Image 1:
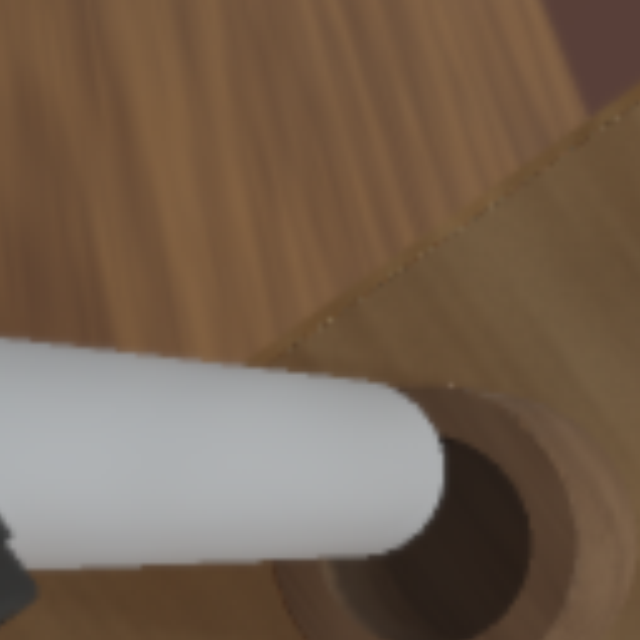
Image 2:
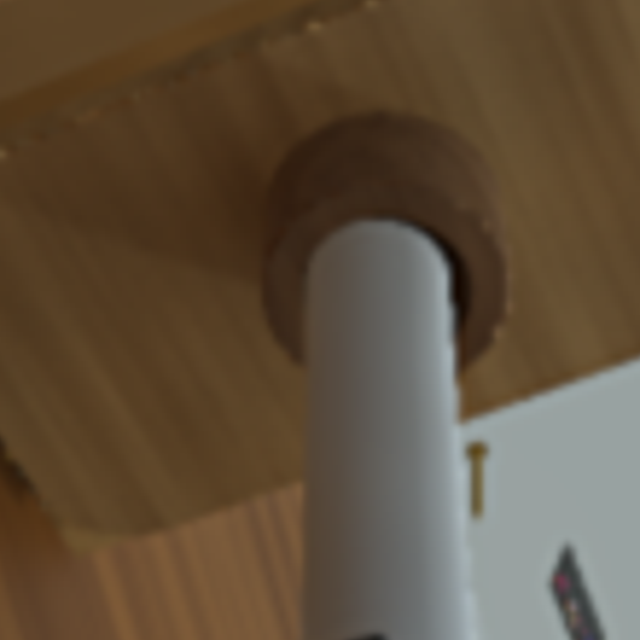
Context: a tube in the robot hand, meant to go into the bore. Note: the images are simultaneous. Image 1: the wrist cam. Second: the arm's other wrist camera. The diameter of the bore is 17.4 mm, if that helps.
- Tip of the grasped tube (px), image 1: (356, 468)
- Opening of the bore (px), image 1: (424, 541)
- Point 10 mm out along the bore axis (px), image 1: (373, 542)
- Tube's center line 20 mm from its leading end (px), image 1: (237, 463)
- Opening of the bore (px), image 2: (386, 293)
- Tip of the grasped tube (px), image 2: (377, 281)
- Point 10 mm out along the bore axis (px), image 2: (389, 349)
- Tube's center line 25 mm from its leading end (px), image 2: (381, 435)
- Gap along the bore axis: 7.4 mm
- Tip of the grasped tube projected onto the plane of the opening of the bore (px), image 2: (375, 241)
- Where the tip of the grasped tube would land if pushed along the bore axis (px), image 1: (394, 470)
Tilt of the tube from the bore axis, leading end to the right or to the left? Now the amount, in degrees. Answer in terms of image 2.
0°
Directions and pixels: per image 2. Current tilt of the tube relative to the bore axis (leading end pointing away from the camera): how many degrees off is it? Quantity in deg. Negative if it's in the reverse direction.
0
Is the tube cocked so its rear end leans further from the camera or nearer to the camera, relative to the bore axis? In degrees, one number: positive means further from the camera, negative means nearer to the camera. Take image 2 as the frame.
0
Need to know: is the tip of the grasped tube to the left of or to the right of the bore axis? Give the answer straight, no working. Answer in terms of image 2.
Left
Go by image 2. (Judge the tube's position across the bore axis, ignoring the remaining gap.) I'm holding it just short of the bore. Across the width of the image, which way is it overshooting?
To the left.
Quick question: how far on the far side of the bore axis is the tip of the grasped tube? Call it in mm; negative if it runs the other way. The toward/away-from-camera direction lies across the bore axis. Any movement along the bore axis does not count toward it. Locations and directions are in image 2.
-6.1
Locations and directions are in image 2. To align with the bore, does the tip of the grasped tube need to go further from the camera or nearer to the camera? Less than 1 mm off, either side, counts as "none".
Further
